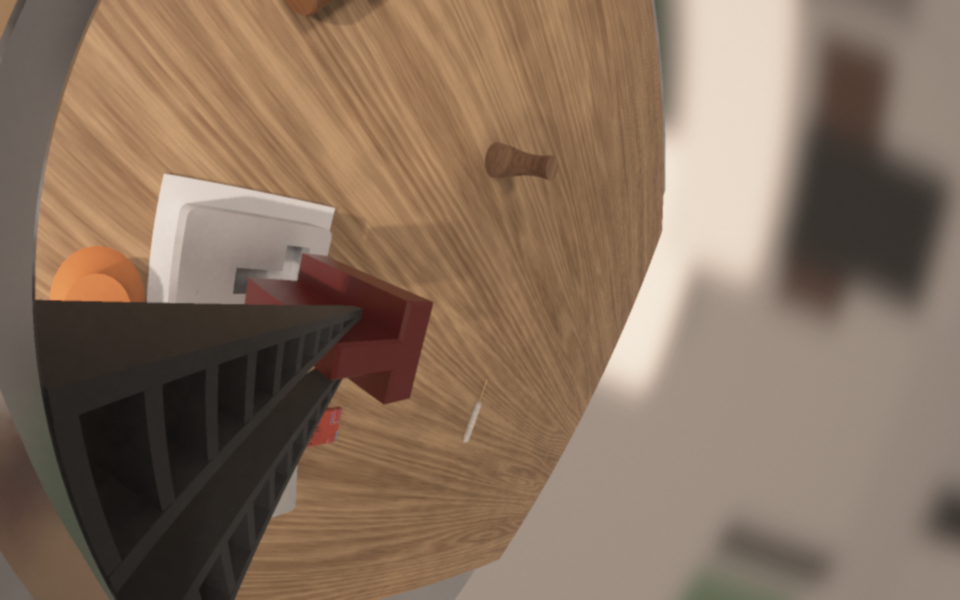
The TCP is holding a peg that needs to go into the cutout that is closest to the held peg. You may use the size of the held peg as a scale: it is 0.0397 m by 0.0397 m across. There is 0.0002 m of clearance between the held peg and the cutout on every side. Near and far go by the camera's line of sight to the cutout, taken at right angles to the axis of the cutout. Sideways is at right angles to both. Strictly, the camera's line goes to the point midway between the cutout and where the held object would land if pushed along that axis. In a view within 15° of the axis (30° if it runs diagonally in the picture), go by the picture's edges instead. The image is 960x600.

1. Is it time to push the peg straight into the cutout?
Yes. It's lined up and straight, so slide it straight in.
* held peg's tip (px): (282, 291)
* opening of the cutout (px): (270, 282)
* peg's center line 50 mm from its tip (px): (338, 329)
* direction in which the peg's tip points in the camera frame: [-0.79, -0.30, 0.53]
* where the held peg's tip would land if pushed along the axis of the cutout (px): (269, 282)
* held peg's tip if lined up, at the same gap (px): (283, 291)
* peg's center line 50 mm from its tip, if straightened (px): (339, 330)
